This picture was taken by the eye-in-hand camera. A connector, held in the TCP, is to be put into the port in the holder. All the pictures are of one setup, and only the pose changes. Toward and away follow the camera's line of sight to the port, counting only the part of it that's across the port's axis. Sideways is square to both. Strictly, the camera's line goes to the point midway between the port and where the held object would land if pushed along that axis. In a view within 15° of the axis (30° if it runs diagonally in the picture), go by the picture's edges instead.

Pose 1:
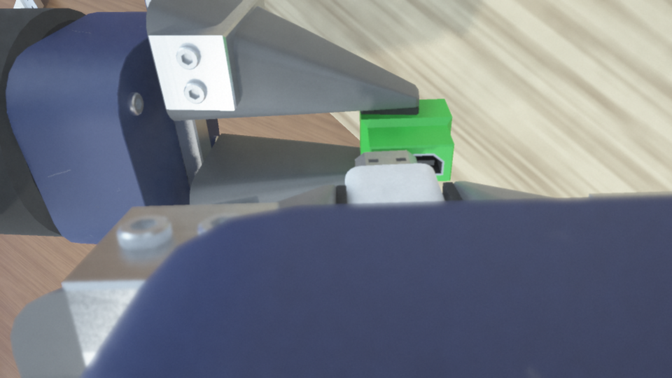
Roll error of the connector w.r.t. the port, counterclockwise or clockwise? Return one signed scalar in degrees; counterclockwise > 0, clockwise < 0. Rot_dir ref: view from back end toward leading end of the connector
0
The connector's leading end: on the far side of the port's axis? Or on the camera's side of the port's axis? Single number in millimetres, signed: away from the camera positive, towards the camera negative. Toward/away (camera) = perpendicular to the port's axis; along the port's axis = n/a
-4
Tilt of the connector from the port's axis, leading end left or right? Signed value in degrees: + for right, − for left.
-2
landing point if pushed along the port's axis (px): (384, 155)
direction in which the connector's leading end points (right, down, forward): [-0.02, -0.56, 0.83]

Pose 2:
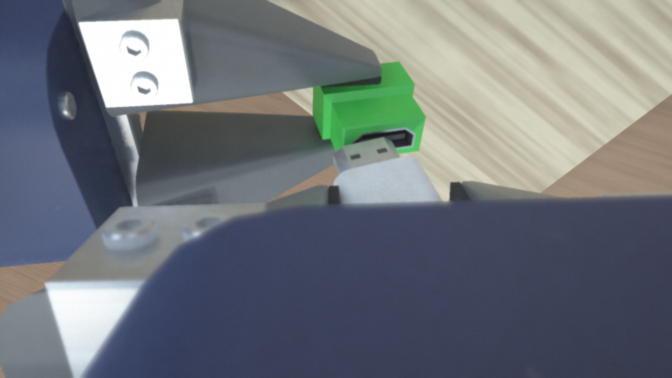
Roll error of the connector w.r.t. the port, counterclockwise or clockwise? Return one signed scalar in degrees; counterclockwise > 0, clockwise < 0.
4
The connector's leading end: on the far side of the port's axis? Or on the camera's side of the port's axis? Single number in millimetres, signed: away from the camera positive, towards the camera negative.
-2
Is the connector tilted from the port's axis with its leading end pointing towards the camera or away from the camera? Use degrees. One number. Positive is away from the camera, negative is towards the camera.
-3
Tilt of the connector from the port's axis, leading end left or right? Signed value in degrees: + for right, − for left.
0
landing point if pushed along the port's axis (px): (360, 144)
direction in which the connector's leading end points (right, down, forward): [-0.29, -0.71, 0.64]

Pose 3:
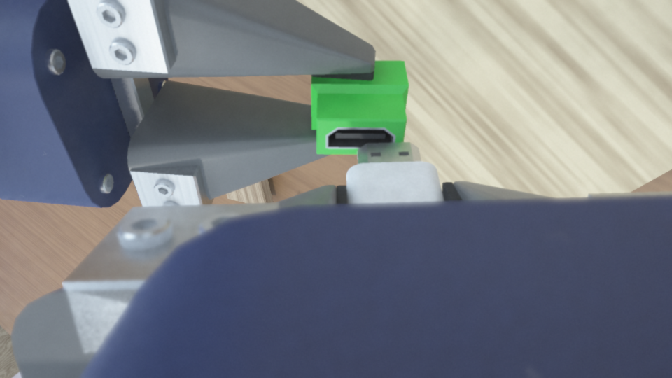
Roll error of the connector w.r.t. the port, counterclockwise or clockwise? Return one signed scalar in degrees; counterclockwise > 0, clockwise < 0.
3
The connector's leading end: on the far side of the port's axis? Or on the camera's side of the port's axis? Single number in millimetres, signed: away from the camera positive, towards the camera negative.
4
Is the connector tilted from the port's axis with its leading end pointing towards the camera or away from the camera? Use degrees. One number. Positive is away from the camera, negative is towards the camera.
1
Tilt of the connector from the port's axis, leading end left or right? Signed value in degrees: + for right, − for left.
0
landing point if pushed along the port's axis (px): (387, 149)
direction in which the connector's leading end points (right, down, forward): [0.00, -0.69, 0.72]

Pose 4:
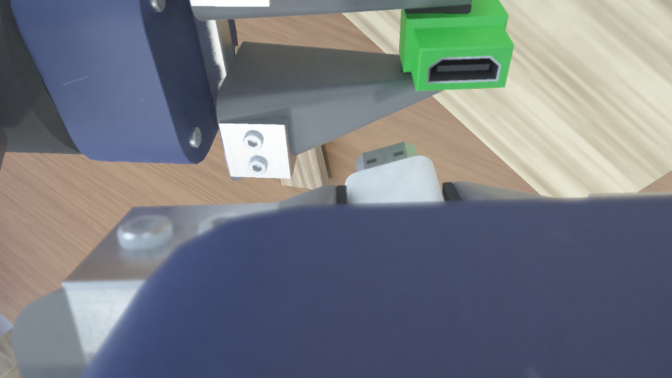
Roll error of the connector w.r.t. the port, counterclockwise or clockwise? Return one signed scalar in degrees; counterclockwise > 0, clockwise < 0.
16
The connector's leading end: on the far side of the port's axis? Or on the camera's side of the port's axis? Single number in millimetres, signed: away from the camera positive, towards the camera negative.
12
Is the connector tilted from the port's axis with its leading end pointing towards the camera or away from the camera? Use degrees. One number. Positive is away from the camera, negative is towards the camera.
3
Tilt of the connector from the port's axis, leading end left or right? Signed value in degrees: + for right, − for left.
-2
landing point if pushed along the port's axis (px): (383, 138)
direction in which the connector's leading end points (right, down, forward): [-0.02, -0.63, 0.78]

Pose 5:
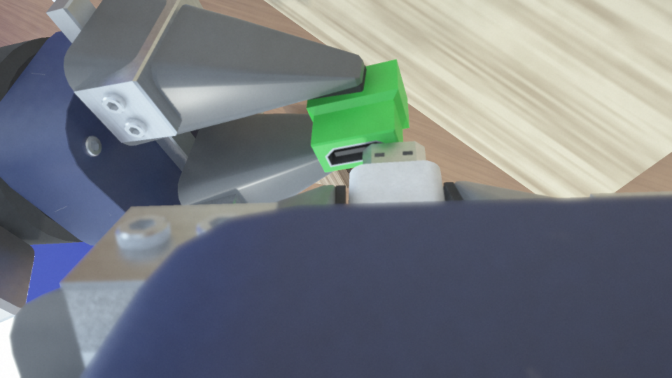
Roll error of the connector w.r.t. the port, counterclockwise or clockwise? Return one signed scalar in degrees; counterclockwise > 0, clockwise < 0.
-10
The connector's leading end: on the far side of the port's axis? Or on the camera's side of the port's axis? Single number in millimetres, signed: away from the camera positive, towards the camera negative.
-2
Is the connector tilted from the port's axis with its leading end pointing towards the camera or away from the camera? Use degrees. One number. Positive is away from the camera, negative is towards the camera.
8
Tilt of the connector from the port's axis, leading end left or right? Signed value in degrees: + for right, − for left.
0
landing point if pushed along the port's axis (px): (393, 148)
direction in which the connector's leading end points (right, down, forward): [0.06, -0.69, 0.72]

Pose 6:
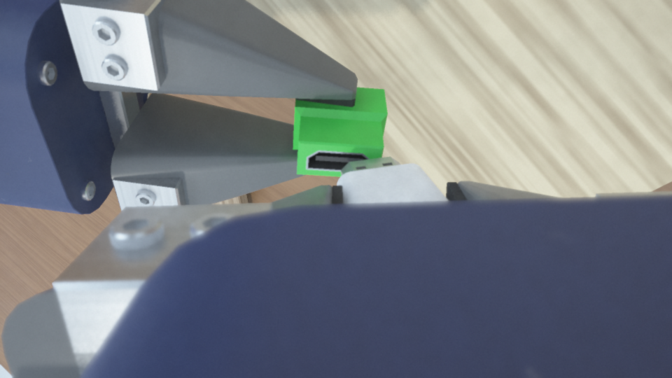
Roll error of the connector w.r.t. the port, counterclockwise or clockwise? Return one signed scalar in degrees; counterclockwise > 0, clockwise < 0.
7
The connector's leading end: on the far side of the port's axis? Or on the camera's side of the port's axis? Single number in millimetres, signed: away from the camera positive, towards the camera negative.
1
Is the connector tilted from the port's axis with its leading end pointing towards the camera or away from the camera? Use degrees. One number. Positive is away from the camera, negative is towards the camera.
16
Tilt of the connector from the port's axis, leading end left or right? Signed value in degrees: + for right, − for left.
-11
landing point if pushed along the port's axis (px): (369, 163)
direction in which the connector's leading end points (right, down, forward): [-0.18, -0.44, 0.88]

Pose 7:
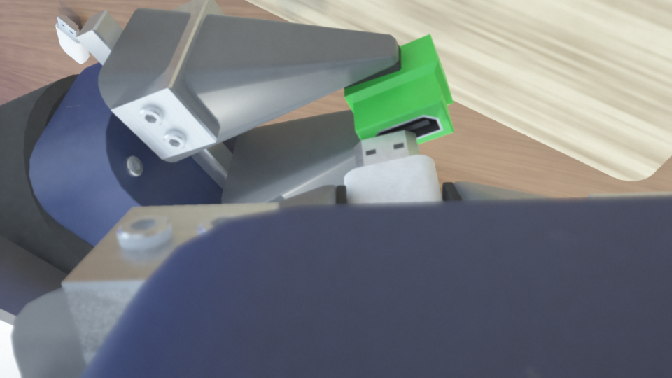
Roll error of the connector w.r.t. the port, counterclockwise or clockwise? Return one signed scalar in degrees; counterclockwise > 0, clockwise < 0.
-9
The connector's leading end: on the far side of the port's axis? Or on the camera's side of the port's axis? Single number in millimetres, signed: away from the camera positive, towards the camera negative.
1
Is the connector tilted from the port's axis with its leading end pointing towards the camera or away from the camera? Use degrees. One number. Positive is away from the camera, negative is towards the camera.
-6
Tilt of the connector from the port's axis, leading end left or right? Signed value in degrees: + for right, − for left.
0
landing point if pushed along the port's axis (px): (384, 139)
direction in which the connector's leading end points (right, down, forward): [-0.05, -0.81, 0.58]

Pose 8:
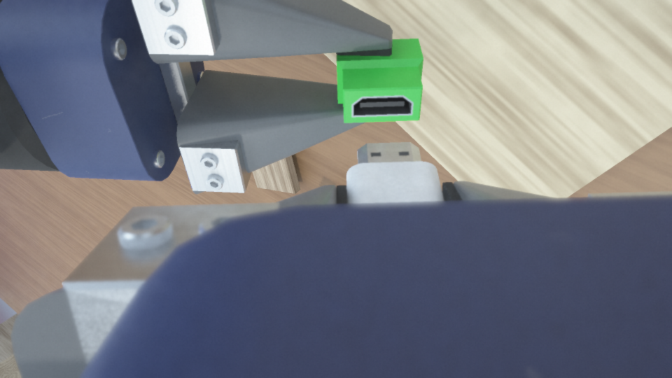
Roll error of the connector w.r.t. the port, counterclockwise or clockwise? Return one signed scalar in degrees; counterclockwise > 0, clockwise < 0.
0
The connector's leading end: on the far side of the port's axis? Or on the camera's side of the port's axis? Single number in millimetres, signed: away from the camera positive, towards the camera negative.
0
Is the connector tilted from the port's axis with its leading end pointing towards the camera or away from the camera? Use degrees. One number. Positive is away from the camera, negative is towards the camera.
0
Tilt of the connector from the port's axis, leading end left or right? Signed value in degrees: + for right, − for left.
0
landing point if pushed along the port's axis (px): (382, 106)
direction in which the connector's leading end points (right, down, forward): [0.00, -0.69, 0.72]
